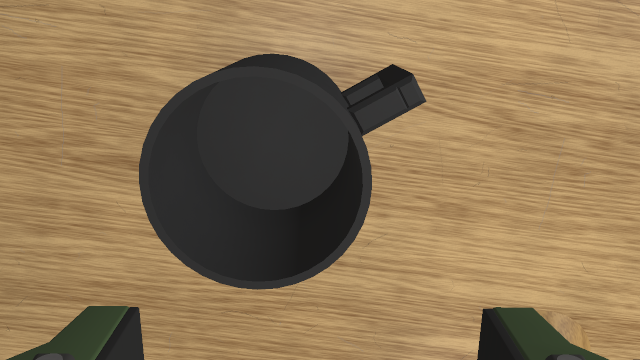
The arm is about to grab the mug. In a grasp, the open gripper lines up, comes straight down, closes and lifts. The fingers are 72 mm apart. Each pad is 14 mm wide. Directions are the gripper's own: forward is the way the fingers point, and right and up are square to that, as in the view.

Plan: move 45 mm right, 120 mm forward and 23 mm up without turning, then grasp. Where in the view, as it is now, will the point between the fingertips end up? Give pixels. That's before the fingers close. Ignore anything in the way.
(419, 127)

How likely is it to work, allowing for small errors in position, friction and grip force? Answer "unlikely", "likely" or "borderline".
borderline

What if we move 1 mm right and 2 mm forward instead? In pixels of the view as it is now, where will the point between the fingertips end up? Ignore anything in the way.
(316, 331)

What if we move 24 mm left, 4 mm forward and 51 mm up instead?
(191, 92)

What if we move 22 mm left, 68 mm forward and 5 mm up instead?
(246, 208)

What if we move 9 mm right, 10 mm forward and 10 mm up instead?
(349, 275)

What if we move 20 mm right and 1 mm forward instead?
(403, 333)
